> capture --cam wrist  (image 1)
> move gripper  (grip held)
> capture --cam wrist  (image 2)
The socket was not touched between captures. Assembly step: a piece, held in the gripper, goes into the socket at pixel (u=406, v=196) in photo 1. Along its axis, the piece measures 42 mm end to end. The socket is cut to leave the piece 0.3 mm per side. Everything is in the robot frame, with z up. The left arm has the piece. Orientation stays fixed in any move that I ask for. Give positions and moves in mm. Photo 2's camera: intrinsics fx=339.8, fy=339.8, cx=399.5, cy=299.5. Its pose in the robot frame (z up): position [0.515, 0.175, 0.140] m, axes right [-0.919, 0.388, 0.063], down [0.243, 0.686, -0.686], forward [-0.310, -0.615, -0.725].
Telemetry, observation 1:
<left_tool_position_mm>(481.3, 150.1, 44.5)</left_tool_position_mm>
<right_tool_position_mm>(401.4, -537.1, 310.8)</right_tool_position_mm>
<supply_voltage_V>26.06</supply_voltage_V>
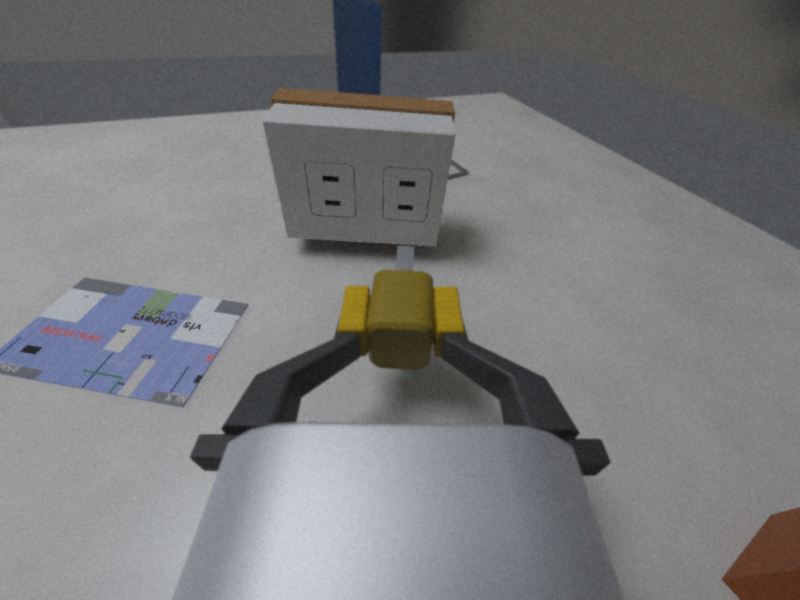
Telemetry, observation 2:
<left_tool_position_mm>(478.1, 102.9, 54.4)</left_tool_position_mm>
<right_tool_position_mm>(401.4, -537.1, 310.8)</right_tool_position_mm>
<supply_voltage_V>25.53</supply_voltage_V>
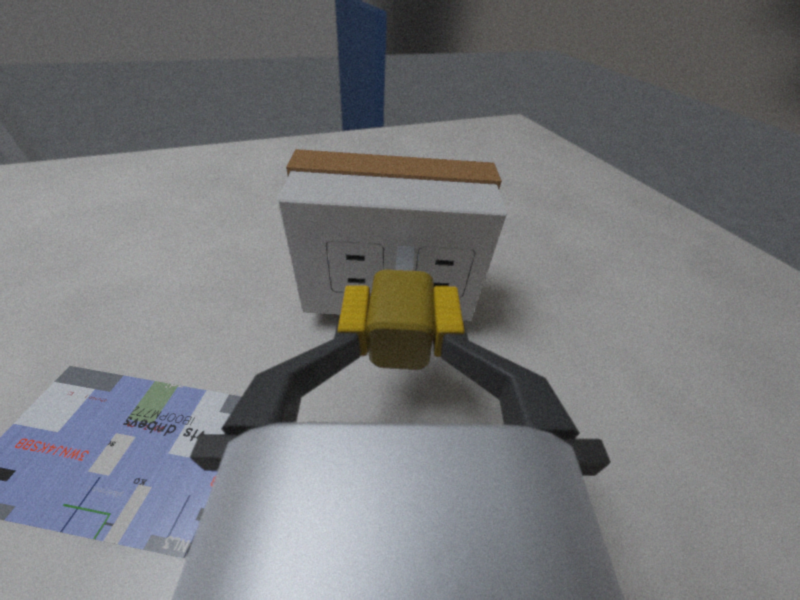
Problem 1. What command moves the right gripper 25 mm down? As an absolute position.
(401.4, -537.1, 285.8)
